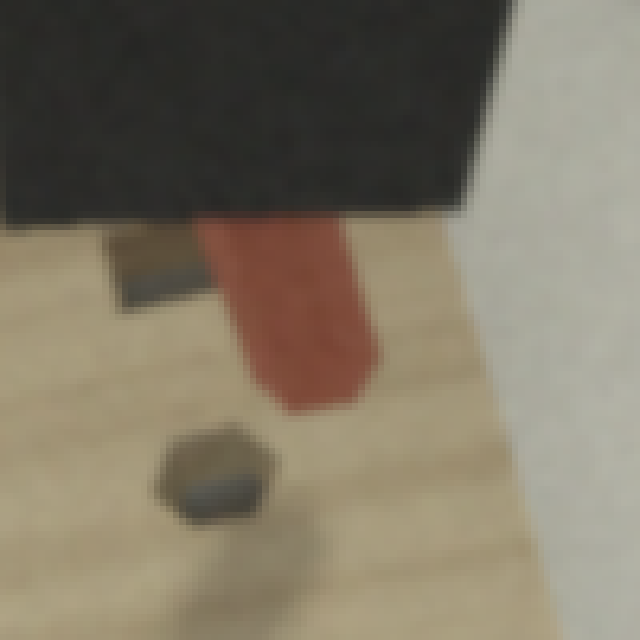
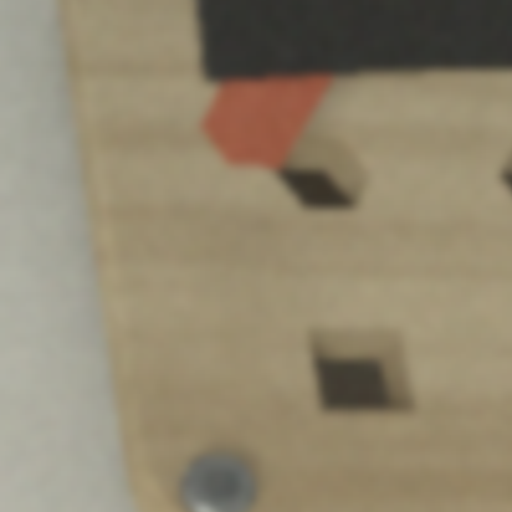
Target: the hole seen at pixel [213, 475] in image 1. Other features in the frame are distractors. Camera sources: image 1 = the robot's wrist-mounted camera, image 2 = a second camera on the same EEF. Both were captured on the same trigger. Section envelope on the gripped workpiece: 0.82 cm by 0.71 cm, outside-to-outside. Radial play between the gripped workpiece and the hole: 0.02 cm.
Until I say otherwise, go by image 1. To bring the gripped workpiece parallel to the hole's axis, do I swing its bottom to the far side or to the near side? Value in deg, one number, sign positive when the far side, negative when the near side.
4
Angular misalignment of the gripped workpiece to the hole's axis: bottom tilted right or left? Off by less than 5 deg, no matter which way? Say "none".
none
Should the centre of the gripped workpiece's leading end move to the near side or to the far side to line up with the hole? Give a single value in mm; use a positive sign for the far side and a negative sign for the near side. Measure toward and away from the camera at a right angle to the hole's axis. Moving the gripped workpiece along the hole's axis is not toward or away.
-0.6
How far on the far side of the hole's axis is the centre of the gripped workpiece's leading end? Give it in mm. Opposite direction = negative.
0.6
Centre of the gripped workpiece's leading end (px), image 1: (317,371)
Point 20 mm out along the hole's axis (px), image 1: (147,290)
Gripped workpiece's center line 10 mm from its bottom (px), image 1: (284,268)
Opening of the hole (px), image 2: (324,170)
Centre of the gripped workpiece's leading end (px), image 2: (249,131)
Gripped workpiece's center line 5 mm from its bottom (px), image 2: (267,100)
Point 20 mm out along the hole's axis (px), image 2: (394,34)
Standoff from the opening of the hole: 7.3 mm
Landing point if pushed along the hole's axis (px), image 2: (229,179)
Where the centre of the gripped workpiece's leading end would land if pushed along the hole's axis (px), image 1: (335,436)
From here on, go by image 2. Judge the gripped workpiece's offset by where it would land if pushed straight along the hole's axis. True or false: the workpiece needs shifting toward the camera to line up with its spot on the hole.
False
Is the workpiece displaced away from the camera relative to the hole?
No
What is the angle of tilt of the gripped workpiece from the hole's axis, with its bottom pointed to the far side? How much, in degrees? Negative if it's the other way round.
2
